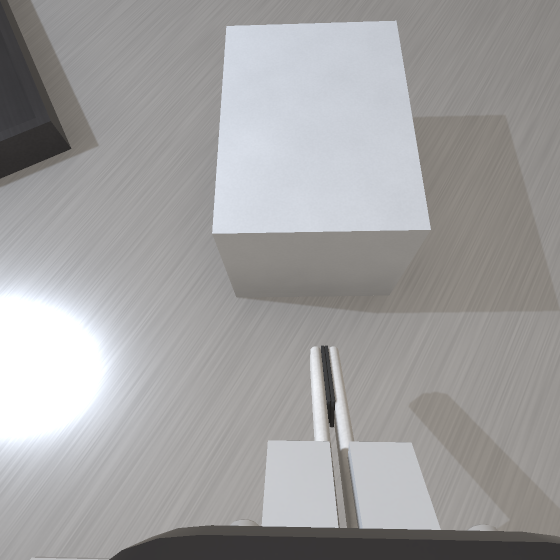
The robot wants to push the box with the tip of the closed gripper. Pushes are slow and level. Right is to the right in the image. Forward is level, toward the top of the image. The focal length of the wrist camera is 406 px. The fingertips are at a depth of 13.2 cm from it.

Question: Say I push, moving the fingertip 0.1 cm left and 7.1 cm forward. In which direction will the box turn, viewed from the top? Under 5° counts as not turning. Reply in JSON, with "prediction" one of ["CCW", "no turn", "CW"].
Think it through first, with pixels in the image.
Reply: The push goes from (323, 357) to (315, 176).
In the image, it goes mostly up.
The center of mass is at (311, 167). Projected to the push's height, it's at (312, 150).
The push's line passes through the center of mass.
Pushing up, through the center of mass, slides it with almost no turn.
Answer: {"prediction": "no turn"}
